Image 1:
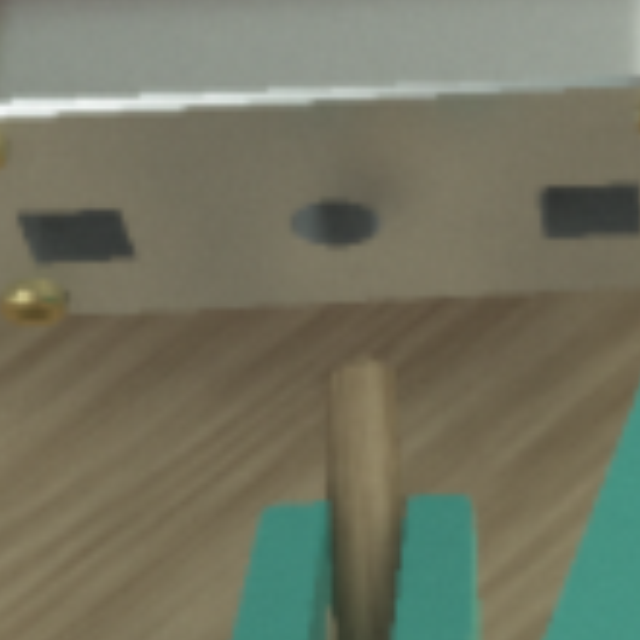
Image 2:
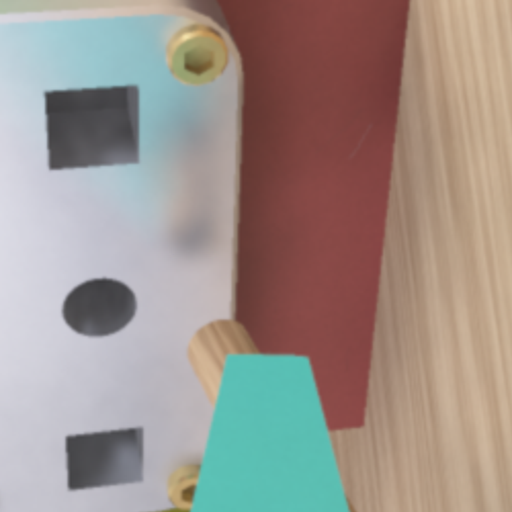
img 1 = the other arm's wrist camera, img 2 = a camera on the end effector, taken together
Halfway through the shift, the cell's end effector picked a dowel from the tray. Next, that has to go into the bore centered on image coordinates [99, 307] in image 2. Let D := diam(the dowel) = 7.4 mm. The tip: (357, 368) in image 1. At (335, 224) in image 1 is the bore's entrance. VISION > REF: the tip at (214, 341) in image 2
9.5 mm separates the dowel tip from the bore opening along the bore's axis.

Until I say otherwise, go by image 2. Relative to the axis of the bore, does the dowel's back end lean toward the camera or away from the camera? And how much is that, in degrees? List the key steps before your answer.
If it were straight, the dowel would be seen about 43° from end-on
It's seen about 40° from end-on
Its back end leans 43 - 40 = 3° toward the camera, so its tip points away from the camera
Answer: Toward, 3°

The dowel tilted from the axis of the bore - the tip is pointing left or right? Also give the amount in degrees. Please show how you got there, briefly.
Tip at (214, 341)
10 mm back along its center line: (244, 394)
If it were straight, that would be at (230, 403)
The difference has a component of 15.3 px right
At about 9.25 px/mm, that's 15.3 / 9.25 = 1.7 mm
Its back end leans asin(1.7 / 10) = 10° that way, so its tip points left
Answer: Left, 10°
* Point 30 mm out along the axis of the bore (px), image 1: (315, 507)
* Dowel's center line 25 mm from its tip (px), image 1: (371, 617)
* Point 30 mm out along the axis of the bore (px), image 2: (126, 503)
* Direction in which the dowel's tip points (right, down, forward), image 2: [-0.33, -0.38, 0.86]
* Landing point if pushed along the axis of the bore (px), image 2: (201, 289)
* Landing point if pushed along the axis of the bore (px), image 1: (363, 283)

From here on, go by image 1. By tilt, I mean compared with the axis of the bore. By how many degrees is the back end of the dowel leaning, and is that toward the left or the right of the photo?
7°, toward the right.

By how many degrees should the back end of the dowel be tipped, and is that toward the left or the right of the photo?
7°, toward the left.

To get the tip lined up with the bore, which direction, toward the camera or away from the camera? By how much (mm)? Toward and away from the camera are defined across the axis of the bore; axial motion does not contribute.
Toward, 12.1 mm

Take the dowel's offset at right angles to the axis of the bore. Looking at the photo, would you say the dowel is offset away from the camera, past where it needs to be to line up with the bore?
Yes
